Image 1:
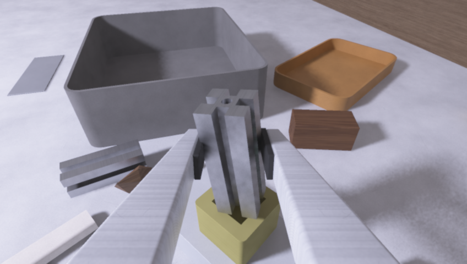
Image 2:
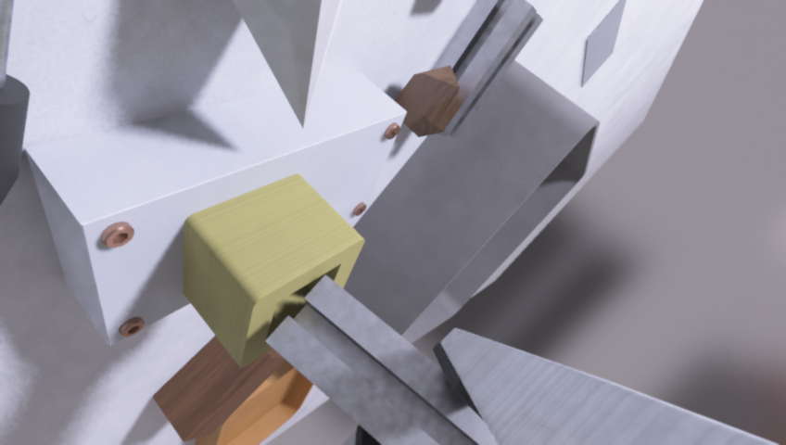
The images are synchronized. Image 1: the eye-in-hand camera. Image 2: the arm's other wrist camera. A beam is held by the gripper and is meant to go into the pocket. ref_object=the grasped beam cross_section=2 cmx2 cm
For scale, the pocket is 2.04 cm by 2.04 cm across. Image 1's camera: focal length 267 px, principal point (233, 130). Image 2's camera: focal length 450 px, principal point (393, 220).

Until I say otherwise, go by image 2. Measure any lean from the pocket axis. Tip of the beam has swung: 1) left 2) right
1
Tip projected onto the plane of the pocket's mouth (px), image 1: (242, 202)
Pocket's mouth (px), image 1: (238, 199)
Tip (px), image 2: (301, 316)
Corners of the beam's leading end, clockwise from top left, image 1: (230, 182), (266, 188), (256, 219), (217, 211)

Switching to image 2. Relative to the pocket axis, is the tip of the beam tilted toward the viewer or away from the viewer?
Toward

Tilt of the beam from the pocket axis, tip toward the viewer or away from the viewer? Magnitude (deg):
Toward, 2 degrees
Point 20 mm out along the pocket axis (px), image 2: (354, 362)
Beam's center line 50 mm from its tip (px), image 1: (229, 118)
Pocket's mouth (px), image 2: (303, 303)
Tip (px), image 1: (242, 199)

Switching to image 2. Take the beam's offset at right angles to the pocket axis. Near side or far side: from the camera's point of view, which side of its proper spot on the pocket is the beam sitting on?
Near side

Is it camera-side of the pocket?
Yes.

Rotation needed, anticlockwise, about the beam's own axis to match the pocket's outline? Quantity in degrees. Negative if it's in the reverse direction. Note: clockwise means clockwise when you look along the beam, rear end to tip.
-24

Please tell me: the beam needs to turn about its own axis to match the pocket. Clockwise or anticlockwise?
Clockwise
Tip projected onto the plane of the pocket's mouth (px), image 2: (295, 308)
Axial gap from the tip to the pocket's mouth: 3 mm

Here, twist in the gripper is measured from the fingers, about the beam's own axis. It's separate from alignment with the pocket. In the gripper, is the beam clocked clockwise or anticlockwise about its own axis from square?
Clockwise
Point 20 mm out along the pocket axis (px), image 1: (239, 174)
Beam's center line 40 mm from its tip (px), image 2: (429, 424)

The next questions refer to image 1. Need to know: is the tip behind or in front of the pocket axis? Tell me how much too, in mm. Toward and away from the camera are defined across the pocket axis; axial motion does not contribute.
In front, 2 mm

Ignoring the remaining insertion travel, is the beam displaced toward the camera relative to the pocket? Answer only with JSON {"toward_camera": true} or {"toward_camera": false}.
{"toward_camera": true}
